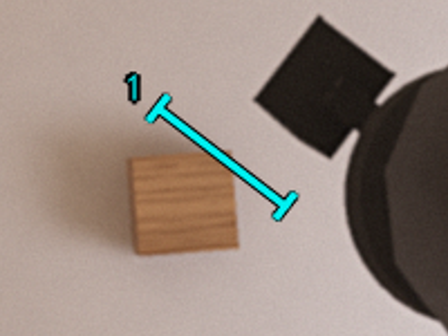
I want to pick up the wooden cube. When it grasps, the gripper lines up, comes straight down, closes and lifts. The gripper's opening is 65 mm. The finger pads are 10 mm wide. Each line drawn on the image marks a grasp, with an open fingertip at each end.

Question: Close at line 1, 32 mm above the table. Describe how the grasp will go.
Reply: It slips out as the fingers close.
